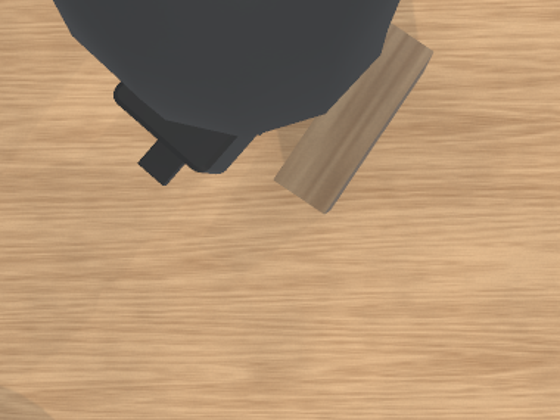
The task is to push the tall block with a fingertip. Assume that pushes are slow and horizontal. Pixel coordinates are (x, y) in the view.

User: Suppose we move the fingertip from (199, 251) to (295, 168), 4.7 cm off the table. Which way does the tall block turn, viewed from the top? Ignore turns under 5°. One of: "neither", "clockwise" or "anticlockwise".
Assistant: neither
